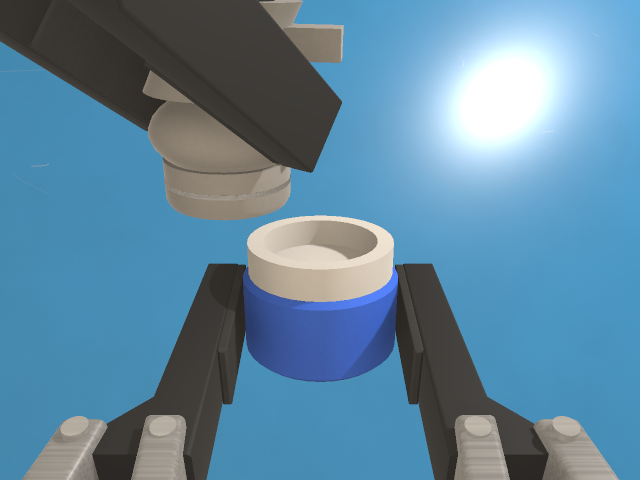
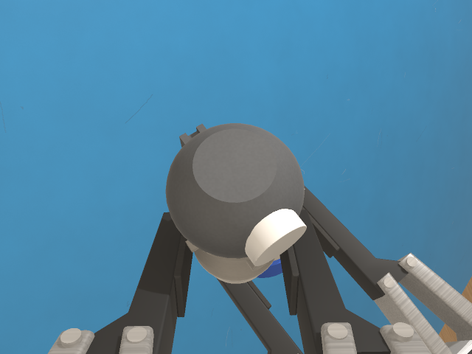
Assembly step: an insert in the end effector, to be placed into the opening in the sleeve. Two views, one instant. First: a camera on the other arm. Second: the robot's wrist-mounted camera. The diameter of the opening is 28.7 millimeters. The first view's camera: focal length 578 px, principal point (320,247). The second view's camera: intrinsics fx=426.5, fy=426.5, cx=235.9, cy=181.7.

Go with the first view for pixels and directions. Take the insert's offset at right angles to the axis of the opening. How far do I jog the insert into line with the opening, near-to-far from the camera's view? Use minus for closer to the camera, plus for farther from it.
+7.0 mm
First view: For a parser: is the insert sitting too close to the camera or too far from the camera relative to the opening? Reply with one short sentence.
It is too close to the camera.
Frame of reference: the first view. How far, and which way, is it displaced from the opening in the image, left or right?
21.4 mm left
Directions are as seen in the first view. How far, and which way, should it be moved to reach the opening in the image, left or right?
21.4 mm right
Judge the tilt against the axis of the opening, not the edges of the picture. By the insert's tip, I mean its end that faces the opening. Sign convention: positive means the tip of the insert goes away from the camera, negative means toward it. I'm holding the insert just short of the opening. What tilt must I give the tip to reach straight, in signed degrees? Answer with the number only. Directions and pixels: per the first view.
-3
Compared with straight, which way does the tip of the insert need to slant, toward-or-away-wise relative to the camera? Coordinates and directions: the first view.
Toward the camera
